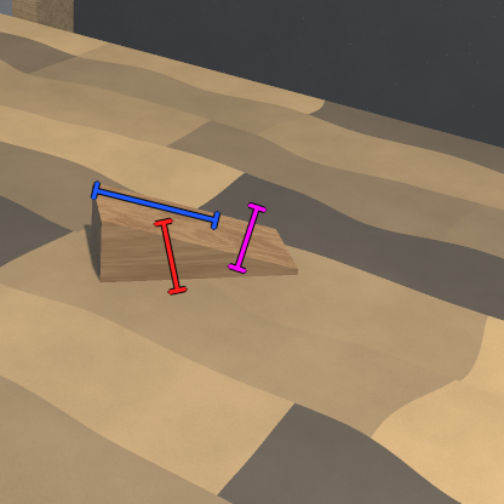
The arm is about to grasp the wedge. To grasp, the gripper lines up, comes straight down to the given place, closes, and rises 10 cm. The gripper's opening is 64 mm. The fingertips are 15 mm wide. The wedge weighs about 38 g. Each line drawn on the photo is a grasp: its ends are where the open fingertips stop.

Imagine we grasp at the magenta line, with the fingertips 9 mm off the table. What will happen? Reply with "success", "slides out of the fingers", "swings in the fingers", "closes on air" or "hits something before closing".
slides out of the fingers
